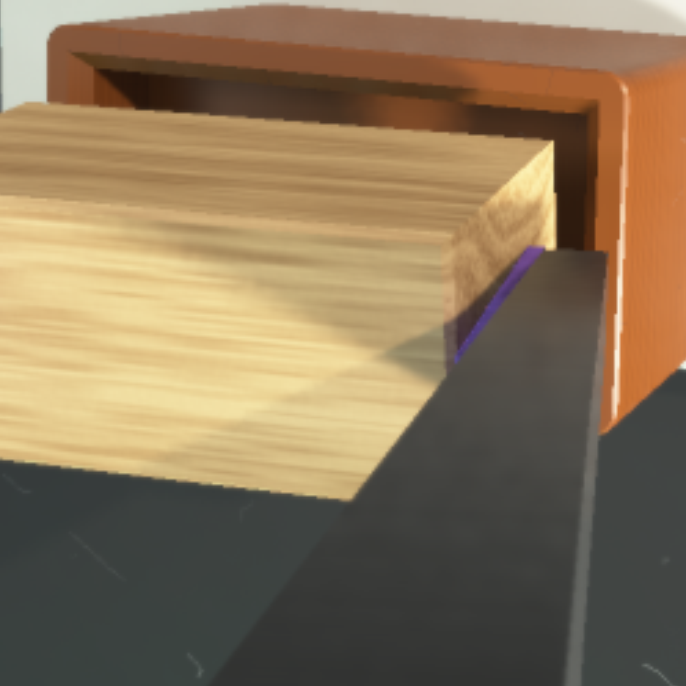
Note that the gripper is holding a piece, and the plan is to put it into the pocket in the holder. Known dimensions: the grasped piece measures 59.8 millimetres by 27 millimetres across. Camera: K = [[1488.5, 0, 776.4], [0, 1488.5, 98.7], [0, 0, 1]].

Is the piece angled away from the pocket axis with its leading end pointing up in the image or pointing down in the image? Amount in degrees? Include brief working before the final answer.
Leading end at x=294, y=237
20 mm back along its center line: x=194, y=310
If it were straight, that would be at x=175, y=280
The difference has a component of 34.6 px down in the image
At about 10.41 px/mm, that's 34.6 / 10.41 = 3.3 mm
Its rear end leans asin(3.3 / 20) = 9° that way, so its leading end points up in the image
=> Up, 9°

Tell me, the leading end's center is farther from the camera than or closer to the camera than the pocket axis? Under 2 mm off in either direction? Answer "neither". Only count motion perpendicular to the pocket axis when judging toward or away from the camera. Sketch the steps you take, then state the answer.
Leading end at x=294, y=237, pocket at x=318, y=223
Gap along the axis ≈ 6.1 mm
Pushed straight in, it lands at x=325, y=225
Its miss has a component of 5.8 px closer to the camera
Scale that way ≈ 7.69 px/mm
Offset = 5.8 / 7.69 = 0.8 mm
=> neither

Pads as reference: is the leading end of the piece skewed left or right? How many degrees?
Right, 9°

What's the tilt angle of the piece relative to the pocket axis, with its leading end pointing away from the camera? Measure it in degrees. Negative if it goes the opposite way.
2
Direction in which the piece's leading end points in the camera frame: [0.17, -0.27, 0.95]
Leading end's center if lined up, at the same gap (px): x=287, y=234
